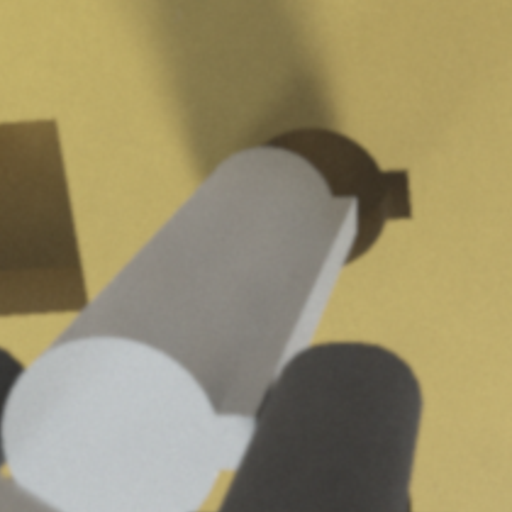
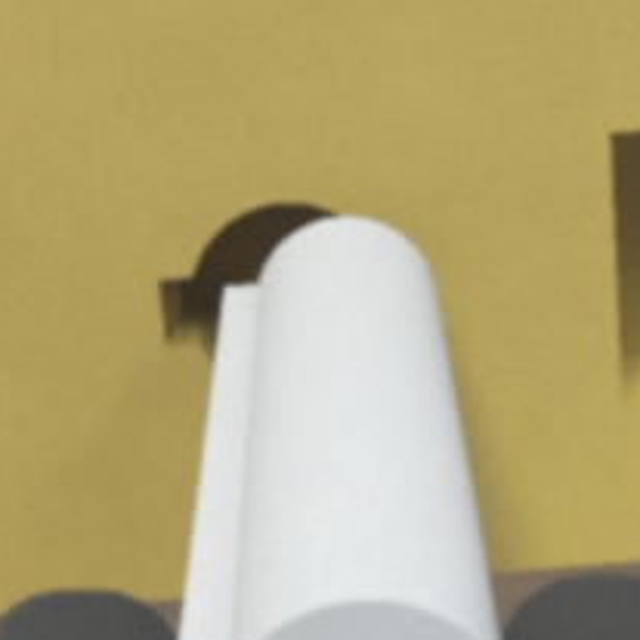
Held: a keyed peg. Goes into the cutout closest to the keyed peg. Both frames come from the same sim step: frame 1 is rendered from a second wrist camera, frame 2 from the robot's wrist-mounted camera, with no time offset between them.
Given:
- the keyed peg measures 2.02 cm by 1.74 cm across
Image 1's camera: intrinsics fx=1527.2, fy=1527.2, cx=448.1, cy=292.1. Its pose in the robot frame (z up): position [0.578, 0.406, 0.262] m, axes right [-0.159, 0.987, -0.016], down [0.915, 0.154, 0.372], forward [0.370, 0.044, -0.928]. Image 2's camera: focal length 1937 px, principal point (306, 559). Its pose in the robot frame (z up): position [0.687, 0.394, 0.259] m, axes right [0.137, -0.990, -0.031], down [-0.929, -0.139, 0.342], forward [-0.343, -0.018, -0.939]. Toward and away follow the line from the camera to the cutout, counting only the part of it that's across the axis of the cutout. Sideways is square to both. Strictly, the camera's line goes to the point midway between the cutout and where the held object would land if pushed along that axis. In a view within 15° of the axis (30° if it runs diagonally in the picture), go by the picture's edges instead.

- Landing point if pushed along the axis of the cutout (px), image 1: (271, 203)

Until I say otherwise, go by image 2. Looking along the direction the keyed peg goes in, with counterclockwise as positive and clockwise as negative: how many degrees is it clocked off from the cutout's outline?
-4°
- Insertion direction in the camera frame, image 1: [0.02, -0.37, 0.93]
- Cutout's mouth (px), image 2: (289, 302)
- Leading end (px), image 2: (346, 306)

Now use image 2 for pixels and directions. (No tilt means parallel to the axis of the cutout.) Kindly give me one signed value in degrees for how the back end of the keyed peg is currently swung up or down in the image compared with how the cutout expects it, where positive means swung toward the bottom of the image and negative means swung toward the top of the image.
+6°

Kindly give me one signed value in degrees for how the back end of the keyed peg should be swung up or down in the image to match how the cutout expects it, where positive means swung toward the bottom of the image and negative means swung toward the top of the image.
-6°
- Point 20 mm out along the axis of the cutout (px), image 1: (297, 253)
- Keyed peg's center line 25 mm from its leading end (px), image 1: (233, 263)
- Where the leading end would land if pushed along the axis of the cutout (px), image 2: (346, 297)

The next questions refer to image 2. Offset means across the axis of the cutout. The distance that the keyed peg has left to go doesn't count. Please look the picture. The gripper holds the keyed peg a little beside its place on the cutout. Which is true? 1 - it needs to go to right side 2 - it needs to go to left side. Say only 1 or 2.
2

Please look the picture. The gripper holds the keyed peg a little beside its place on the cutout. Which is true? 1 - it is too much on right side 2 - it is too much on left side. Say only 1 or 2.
1
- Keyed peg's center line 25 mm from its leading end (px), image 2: (350, 399)
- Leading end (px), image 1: (267, 213)
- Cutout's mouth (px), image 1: (314, 200)

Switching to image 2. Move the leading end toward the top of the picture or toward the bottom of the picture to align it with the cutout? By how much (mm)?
Down, 0.6 mm
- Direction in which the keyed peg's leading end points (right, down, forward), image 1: [0.04, -0.28, 0.96]
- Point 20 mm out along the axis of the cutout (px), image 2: (280, 351)

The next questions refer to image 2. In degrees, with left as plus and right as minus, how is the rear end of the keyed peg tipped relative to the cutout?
-2°

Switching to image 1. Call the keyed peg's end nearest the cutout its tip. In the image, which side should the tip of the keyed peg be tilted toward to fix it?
Left

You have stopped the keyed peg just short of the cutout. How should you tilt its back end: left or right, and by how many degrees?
Right, 3°
